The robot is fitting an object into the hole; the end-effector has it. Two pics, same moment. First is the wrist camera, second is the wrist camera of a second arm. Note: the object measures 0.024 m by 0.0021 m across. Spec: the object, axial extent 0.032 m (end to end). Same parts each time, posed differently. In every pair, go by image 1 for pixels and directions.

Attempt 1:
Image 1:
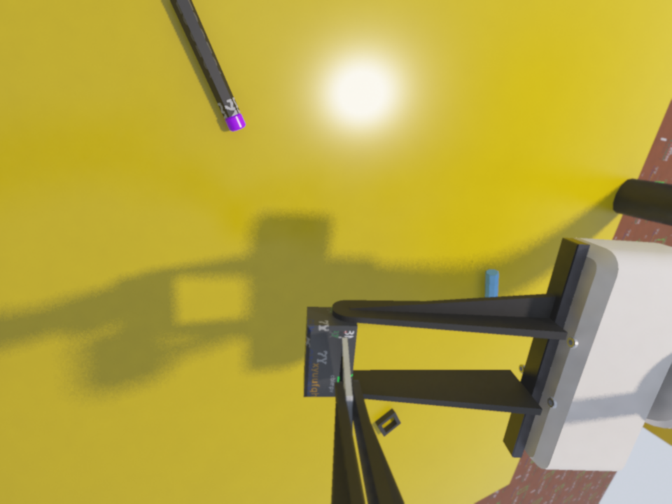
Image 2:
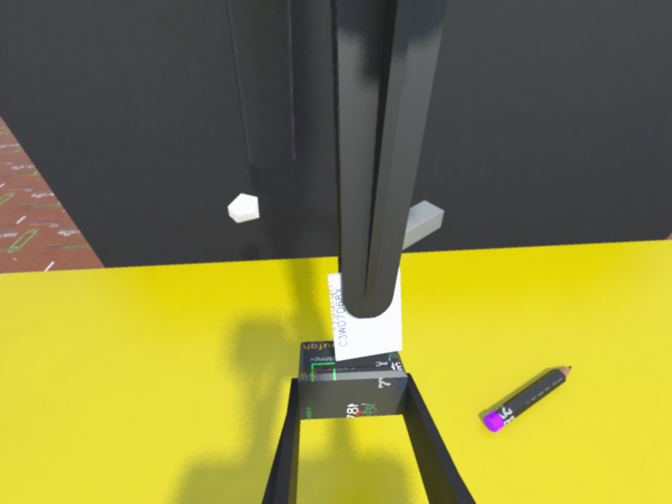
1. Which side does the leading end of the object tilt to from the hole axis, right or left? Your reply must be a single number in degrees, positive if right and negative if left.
4
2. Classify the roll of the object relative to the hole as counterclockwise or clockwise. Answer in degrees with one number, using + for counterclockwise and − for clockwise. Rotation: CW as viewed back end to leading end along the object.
6

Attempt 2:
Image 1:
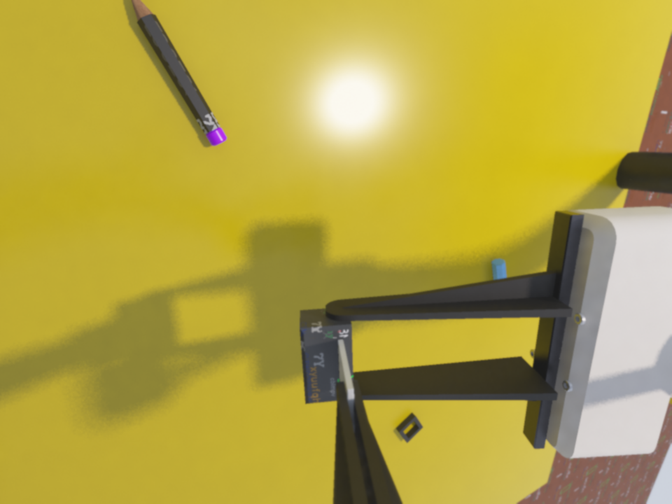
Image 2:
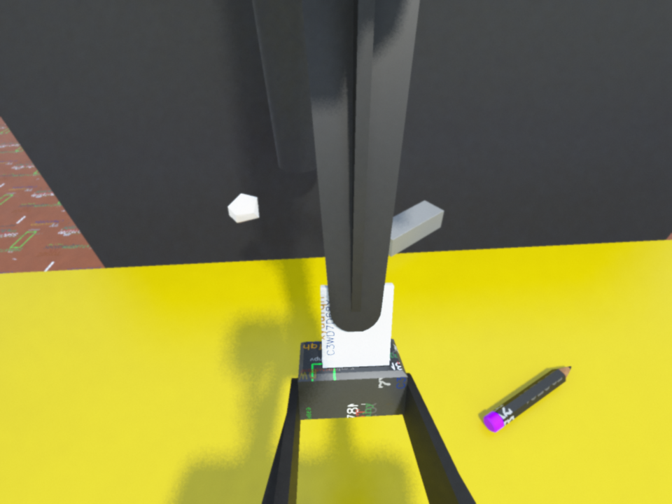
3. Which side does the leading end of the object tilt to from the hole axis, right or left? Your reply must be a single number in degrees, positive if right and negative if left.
0
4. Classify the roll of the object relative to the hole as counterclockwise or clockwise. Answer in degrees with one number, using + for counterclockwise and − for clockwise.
0
